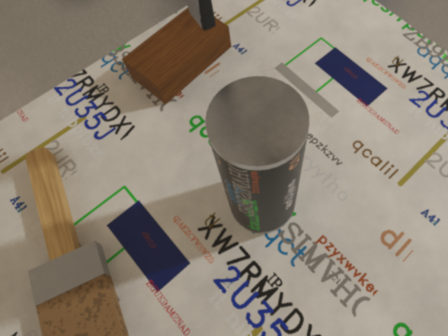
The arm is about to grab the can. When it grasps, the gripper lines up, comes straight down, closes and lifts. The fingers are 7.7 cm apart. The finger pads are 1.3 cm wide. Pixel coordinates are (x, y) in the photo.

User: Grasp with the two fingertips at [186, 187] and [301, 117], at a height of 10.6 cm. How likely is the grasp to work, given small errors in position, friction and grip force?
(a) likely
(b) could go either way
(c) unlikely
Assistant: a
